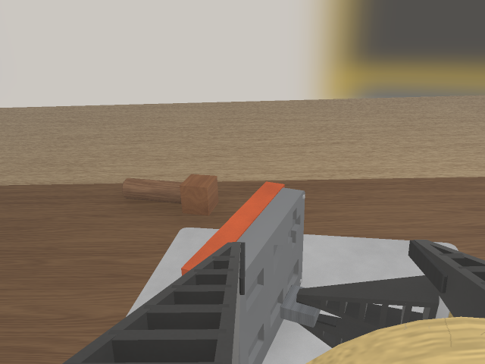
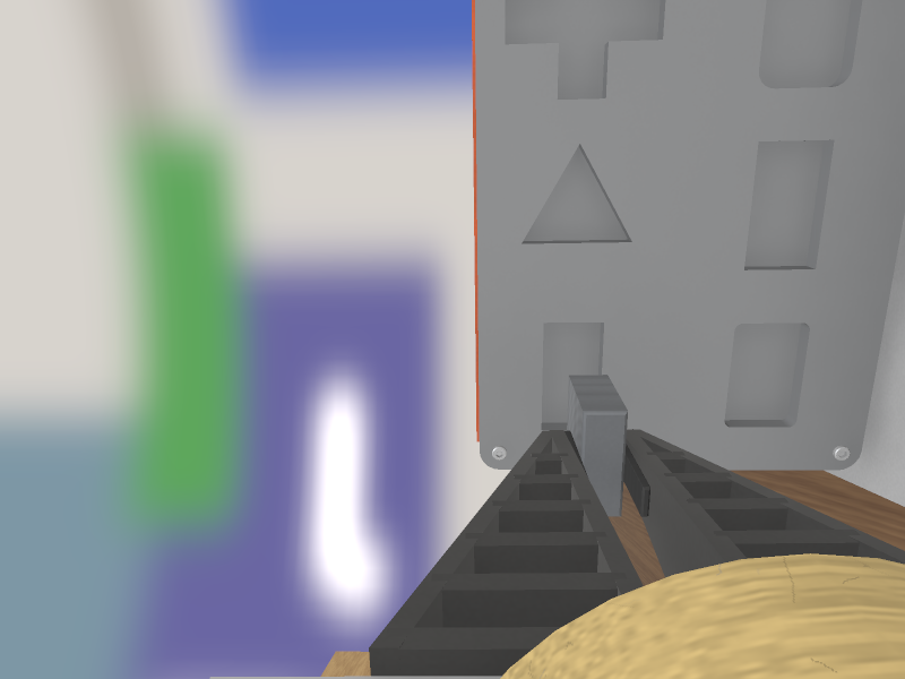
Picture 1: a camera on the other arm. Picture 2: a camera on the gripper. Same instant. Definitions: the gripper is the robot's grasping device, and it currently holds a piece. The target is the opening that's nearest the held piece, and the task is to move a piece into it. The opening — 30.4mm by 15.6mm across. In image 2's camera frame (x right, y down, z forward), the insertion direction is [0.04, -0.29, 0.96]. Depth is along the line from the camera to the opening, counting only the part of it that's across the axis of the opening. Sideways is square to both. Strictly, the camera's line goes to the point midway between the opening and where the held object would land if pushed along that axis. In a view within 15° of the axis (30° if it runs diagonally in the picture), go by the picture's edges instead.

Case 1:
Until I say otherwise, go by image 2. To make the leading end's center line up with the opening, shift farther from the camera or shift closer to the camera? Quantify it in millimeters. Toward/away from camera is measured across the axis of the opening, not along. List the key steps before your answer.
Image 2: leading end at [585, 421], opening at [572, 377]
Image 1: leading end at [285, 300], opening at [255, 289]
Let g be the gap along the axis, d the offset away from image 2's camera, and s the offset to the right in image 2
s ≈ -0.8 mm
In image 2 it looks 10.7 mm out along the axis: 0.37 g + 0.93 d + 0.01 s = 10.7
In image 1 it looks 20.7 mm out along the axis: 0.95 g - 0.14 d + 0.28 s = 20.7
Solving: g = 22.4 mm, d = 2.6 mm
Answer: 2.6 mm closer
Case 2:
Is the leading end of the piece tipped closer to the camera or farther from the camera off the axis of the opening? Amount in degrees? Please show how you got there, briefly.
Leading end at [585, 421]
20 mm back along its center line: [601, 461]
If it were straight, that would be at [601, 461]
The difference has a component of 0.0 px farther from the camera
At about 4.42 px/mm, that's 0.0 / 4.42 = 0.0 mm
Its rear end leans asin(0.0 / 20) = 0° that way
Answer: 0 degrees
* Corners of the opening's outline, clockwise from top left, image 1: [263, 267], [263, 285], [246, 313], [245, 293]
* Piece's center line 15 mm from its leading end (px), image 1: [308, 306]
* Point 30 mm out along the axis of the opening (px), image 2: [590, 424]
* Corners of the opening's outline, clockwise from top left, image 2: [543, 322], [604, 322], [599, 429], [541, 429]
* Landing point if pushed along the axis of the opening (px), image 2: [572, 387]
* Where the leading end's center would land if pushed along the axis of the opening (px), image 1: [253, 292]
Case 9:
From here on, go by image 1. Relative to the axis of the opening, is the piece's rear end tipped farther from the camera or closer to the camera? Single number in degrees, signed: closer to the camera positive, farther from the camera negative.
0
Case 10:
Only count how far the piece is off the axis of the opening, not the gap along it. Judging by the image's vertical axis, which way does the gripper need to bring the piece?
Up
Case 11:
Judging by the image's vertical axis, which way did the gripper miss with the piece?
Down
